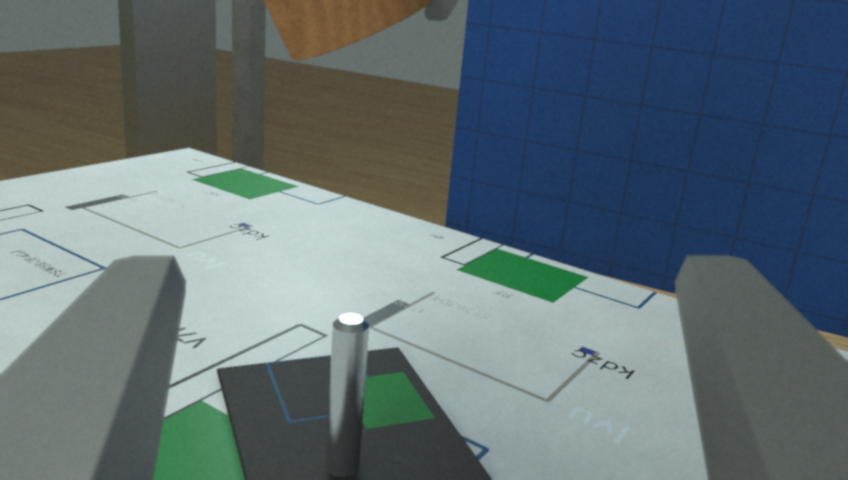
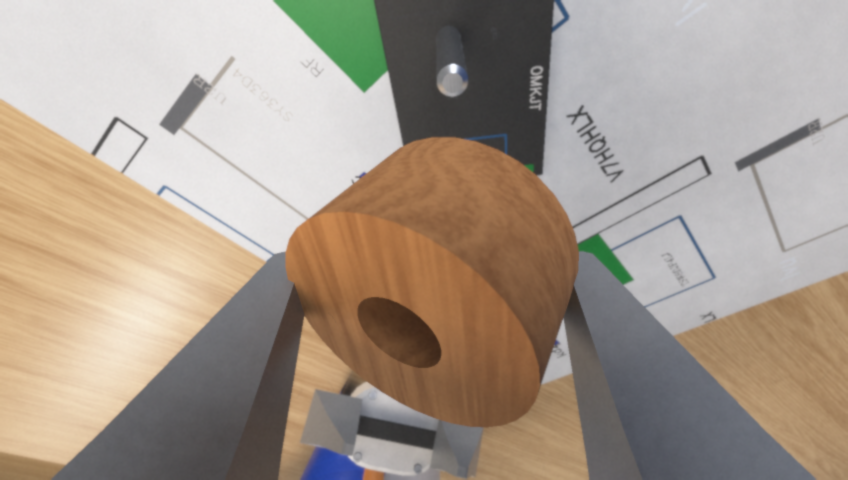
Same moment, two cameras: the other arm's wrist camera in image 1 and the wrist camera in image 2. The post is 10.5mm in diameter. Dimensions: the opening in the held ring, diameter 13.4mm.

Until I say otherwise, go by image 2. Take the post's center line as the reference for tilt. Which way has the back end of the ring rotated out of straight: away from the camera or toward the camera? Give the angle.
Toward the camera, 6°
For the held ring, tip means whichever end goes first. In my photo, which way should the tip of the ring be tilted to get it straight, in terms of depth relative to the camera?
Toward the camera
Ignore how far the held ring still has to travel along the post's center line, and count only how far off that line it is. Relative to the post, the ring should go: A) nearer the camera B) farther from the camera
B
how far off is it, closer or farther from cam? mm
closer, 2 mm
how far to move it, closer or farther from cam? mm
farther, 2 mm
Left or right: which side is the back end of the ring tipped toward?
Left
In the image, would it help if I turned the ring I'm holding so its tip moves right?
No
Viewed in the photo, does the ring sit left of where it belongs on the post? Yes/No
Yes
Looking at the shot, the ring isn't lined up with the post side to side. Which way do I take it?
Right
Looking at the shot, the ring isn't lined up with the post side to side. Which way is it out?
Left
